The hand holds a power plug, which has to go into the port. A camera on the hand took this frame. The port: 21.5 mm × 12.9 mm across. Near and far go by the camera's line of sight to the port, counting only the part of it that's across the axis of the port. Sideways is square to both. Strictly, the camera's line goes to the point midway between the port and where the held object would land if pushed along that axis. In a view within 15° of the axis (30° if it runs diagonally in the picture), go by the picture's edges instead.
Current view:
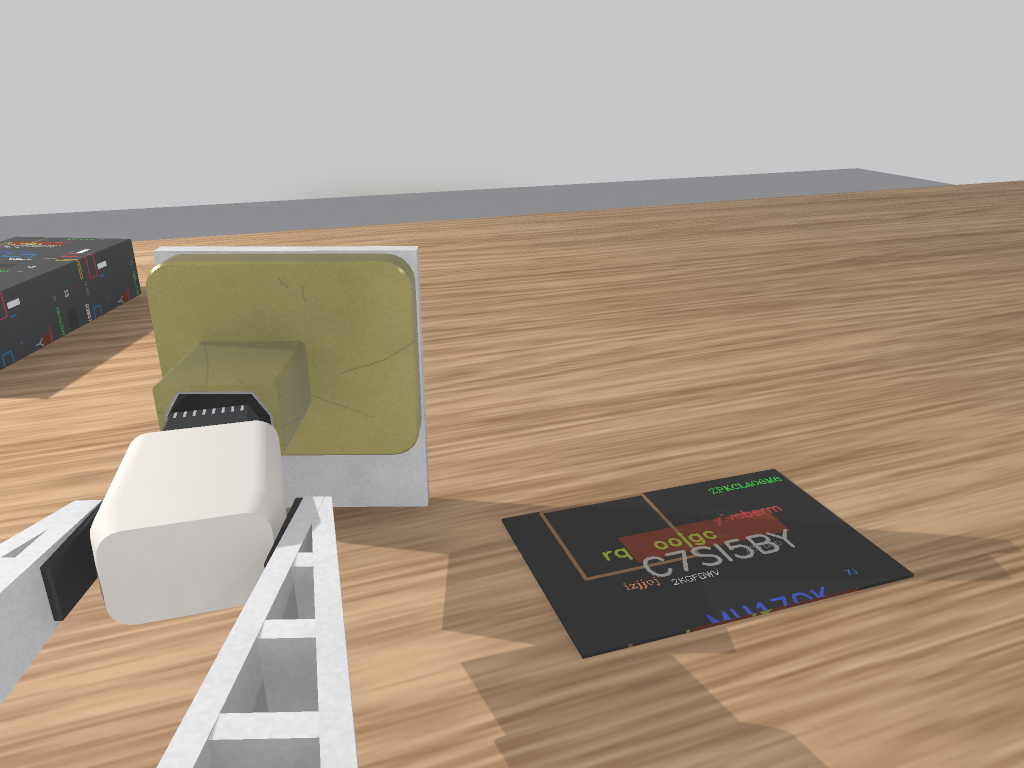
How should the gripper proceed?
Swing the power plug's tail end 8° left and 16° farther from the camera, pivoting on its tip. Move the power plug 0.9 mm left and 1.0 mm closer to the camera. Then push it straight in.
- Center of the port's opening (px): (219, 421)
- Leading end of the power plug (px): (213, 437)
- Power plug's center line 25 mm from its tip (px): (205, 482)
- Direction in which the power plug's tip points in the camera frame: [-0.30, -0.25, 0.92]
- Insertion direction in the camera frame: [-0.02, -0.39, 0.92]
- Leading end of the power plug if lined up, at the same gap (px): (212, 431)
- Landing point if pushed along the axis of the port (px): (221, 427)
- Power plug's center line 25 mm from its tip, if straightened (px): (166, 501)
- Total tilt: 18°
